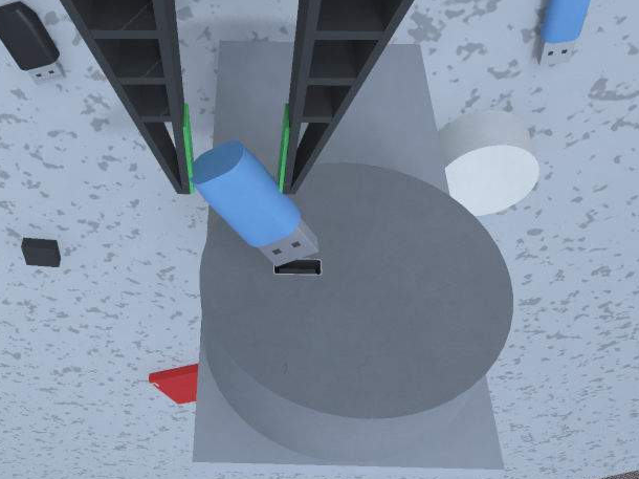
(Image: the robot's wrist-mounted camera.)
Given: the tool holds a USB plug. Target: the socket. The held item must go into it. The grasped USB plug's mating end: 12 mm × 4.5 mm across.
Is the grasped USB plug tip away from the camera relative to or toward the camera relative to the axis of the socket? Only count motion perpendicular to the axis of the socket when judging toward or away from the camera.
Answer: toward

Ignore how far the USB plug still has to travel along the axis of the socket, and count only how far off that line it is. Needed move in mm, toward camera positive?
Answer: -3 mm

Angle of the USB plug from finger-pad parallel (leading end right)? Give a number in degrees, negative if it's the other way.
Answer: 32

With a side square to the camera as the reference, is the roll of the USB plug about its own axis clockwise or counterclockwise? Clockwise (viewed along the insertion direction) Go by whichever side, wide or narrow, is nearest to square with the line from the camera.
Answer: clockwise

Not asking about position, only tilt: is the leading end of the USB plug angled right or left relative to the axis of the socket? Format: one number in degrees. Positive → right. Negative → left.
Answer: 32

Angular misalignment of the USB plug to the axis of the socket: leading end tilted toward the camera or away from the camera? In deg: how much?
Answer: away, 6°

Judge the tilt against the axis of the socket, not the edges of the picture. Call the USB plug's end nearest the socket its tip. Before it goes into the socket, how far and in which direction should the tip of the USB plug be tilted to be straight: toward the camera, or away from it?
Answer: 6° toward the camera

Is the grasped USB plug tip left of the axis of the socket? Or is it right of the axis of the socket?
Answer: left

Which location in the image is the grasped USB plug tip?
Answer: (296, 252)

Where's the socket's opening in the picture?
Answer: (297, 266)

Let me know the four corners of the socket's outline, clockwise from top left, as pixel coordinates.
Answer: (274, 258), (320, 259), (321, 274), (274, 273)

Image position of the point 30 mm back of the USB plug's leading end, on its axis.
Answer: (233, 181)

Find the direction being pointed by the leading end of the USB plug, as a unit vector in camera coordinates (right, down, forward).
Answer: [0.53, 0.43, 0.73]

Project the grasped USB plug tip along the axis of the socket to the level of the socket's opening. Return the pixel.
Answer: (293, 276)
